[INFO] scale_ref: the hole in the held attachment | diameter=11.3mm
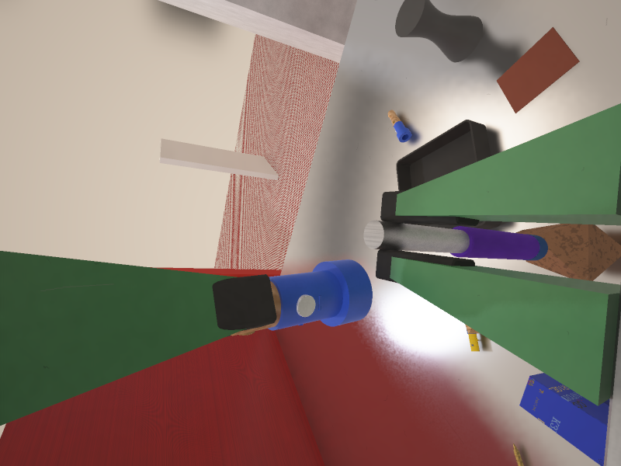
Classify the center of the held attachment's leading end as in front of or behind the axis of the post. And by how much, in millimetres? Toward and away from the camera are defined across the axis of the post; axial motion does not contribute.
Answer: behind, 3.8 mm

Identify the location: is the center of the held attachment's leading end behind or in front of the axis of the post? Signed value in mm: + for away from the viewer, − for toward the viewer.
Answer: 3.8

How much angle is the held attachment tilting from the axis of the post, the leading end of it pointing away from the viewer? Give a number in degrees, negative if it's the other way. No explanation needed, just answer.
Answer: 3

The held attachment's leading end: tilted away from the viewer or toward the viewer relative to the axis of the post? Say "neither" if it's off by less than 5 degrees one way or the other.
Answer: neither

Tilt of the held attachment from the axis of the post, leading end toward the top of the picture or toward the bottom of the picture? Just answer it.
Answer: up

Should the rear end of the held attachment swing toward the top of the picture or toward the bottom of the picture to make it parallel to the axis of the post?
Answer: up
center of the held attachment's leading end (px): (350, 289)
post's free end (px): (373, 234)
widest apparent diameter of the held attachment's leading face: 62 px
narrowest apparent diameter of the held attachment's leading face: 41 px
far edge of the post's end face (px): (363, 235)
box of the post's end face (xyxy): [363, 220, 384, 249]
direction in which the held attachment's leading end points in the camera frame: [0.81, -0.02, 0.58]
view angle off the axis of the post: 47 degrees
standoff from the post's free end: 7.1 mm
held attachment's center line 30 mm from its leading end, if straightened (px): (274, 292)
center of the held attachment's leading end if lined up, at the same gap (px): (358, 233)
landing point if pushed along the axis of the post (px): (365, 289)
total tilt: 6 degrees
